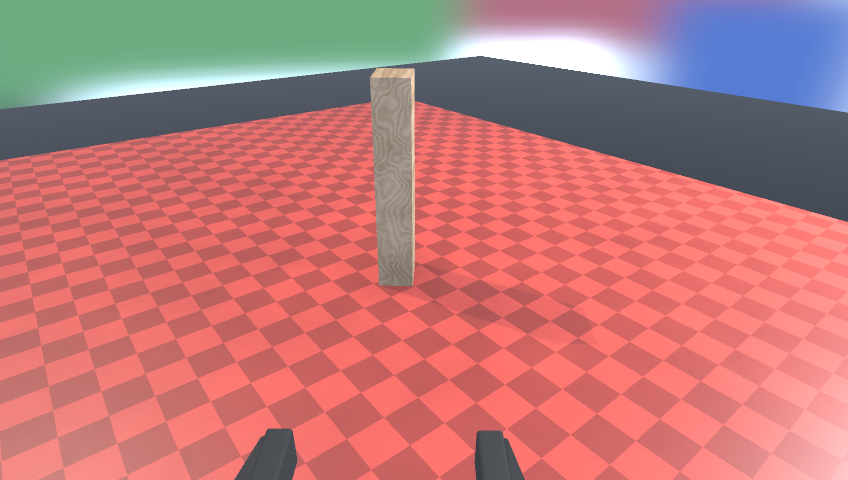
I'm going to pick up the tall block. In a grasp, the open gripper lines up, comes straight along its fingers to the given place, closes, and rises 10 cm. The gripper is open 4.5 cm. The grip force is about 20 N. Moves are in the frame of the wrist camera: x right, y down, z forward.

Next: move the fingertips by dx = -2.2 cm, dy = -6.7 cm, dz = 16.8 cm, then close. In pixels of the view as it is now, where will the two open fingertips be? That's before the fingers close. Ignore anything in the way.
[331, 212] and [408, 212]

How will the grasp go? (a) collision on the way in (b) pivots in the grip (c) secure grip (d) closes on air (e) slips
a
